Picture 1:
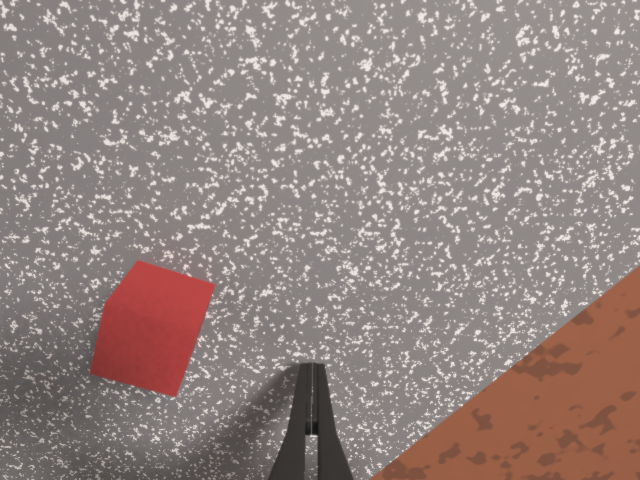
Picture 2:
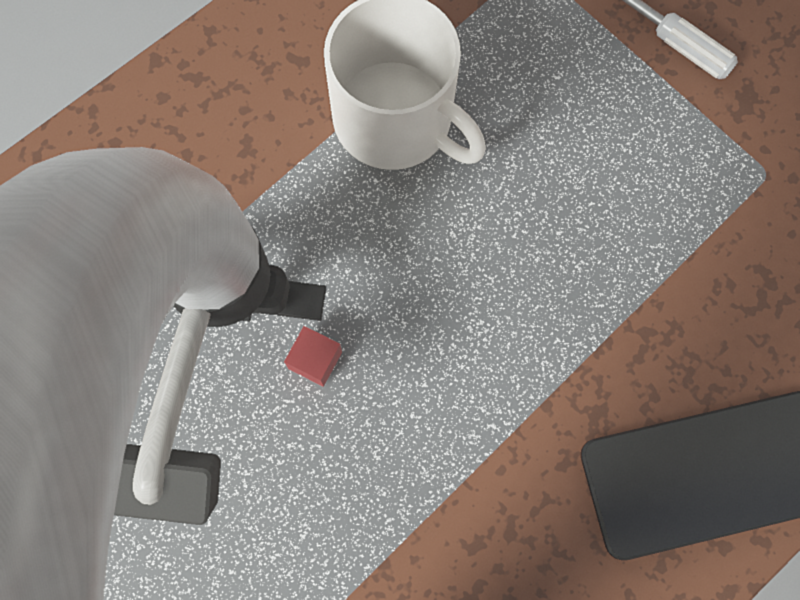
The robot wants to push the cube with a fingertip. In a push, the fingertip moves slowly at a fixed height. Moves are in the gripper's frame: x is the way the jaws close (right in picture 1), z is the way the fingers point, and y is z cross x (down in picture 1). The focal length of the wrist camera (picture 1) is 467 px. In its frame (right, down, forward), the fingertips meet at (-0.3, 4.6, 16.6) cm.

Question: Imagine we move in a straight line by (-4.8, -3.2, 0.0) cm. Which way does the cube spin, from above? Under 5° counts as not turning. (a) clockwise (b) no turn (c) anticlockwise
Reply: c

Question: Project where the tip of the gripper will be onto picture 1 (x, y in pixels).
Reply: (166, 291)

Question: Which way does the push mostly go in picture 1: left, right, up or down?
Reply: left
